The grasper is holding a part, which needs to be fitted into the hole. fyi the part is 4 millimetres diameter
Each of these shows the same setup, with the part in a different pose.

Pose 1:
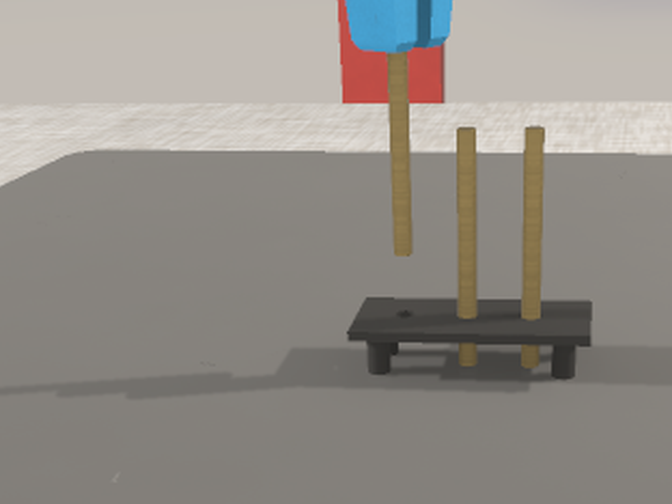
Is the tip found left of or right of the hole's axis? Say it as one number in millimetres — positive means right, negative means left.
0.0
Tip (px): [403, 254]

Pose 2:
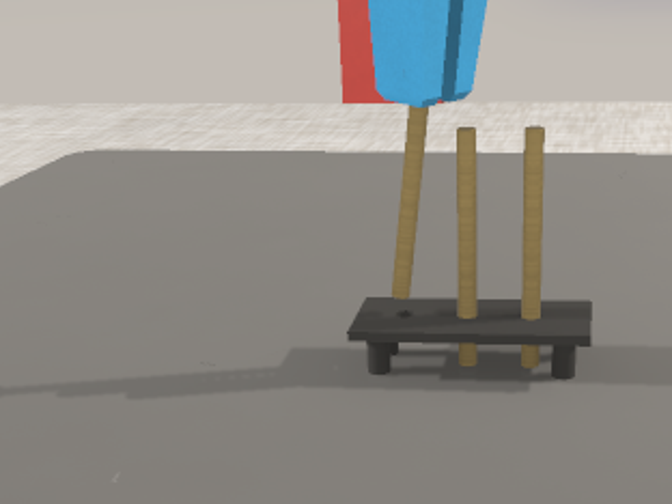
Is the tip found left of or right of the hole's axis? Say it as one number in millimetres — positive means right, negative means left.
-0.9
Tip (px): [400, 296]

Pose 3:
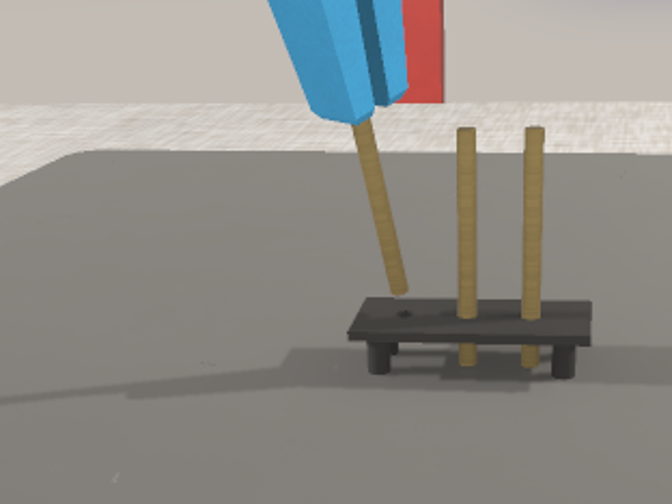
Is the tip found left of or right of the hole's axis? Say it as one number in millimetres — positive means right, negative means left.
-1.0
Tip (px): [399, 291]

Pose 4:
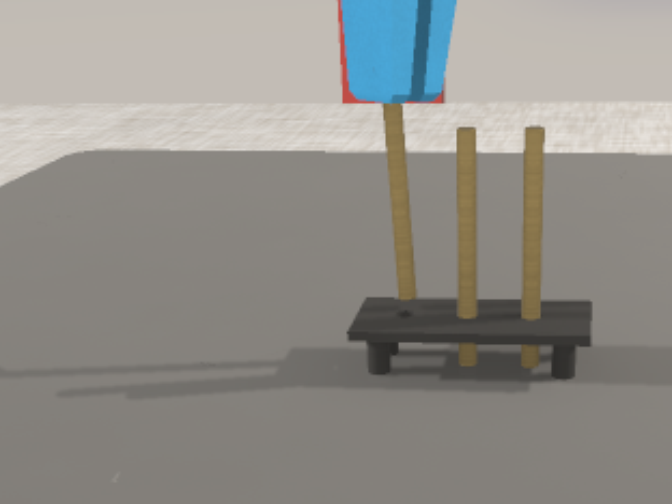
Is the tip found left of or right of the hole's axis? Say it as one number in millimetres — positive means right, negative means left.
0.7
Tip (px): [407, 298]

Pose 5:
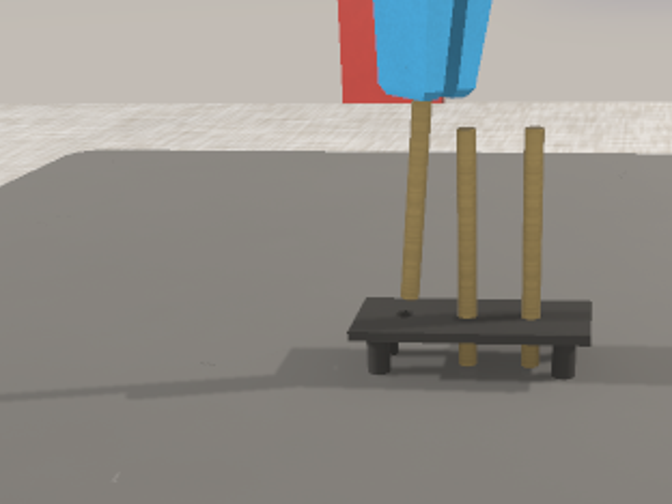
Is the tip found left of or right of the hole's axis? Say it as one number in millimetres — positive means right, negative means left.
1.1
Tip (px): [409, 297]

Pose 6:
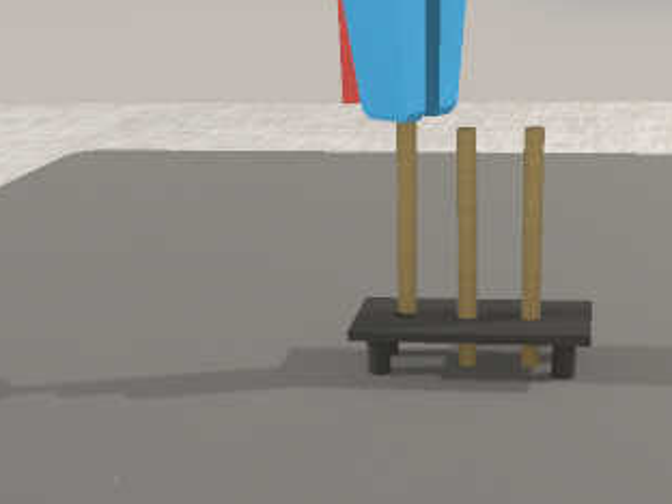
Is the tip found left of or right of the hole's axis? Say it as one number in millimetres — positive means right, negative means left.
0.5
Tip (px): [407, 311]
